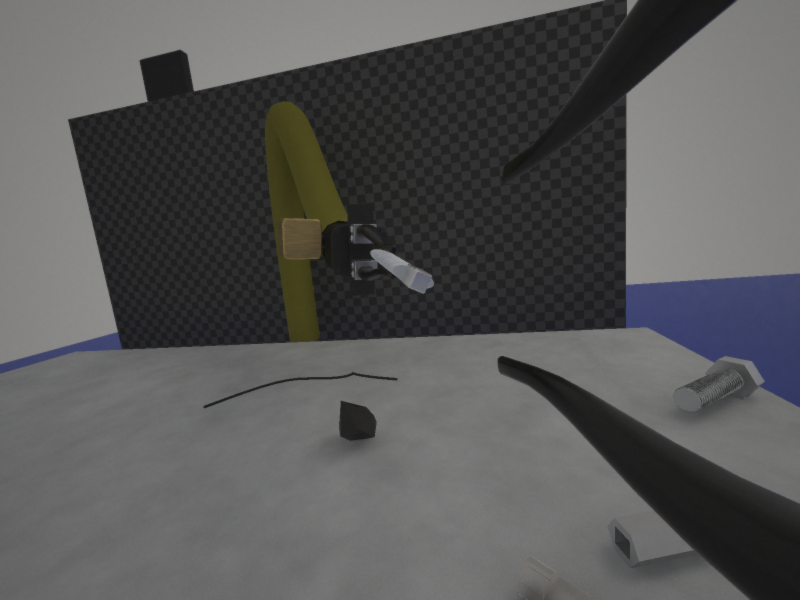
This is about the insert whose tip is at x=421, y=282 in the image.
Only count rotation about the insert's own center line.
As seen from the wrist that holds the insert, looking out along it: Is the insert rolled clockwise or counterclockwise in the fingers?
counterclockwise
